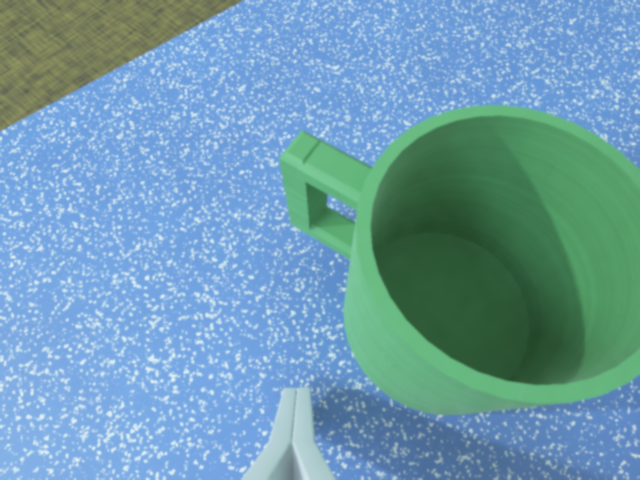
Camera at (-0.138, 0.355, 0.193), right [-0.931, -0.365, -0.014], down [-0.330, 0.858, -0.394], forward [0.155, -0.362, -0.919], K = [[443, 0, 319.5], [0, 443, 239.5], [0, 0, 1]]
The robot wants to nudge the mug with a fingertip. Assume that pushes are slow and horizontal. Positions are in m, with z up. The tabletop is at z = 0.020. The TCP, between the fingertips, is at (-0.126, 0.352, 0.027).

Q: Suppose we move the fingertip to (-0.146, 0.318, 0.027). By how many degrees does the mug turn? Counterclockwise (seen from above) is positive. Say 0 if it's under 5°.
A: 0
